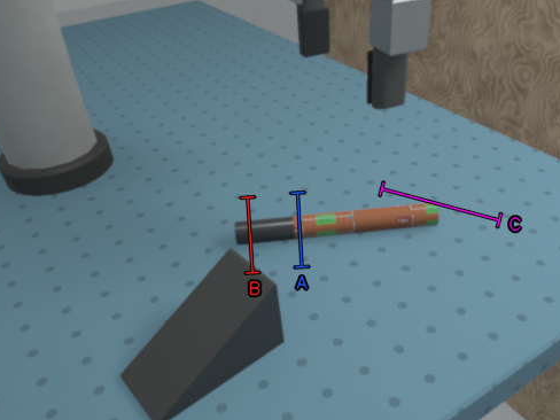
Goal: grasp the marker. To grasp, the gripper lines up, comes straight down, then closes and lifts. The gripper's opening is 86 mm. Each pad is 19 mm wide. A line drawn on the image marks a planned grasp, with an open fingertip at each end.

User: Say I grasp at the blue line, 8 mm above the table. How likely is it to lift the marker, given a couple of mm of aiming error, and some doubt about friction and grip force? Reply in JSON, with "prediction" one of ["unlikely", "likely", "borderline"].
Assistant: {"prediction": "likely"}
